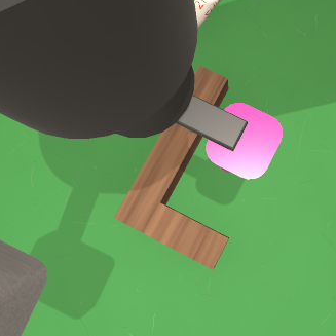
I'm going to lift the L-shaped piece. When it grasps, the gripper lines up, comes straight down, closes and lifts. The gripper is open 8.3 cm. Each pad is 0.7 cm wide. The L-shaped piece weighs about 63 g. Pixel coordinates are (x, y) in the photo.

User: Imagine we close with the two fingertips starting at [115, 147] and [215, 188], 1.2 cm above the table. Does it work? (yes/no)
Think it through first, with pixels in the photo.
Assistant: Way in: clear.
The fingers overlap it by 1.2 cm from their tips.
Width at the pads: 2.4 cm
Once gripped, the pads press on it about 5° from head-on.
Weight: about 63 g
Center of mass: [178, 174], 1.2 cm horizontally from the middle of where it's gripped
The pads can hold that.
Answer: yes
